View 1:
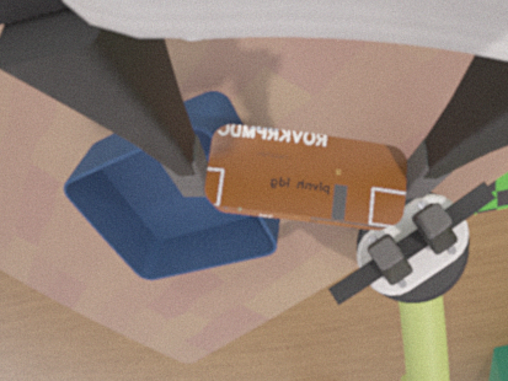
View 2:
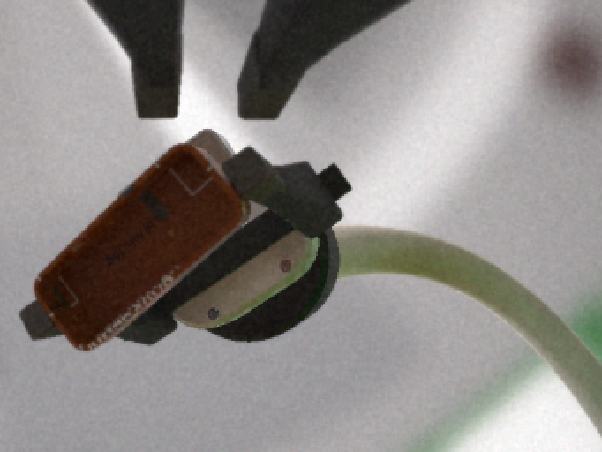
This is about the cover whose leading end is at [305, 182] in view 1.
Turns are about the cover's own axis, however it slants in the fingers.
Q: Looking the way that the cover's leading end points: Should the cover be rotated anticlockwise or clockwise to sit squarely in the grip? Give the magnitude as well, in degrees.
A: anticlockwise, 7°

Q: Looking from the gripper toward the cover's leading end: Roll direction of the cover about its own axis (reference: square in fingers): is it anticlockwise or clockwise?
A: clockwise

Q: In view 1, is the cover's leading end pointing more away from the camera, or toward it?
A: away

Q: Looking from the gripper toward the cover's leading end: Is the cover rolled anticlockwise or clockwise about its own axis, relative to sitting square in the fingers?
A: clockwise
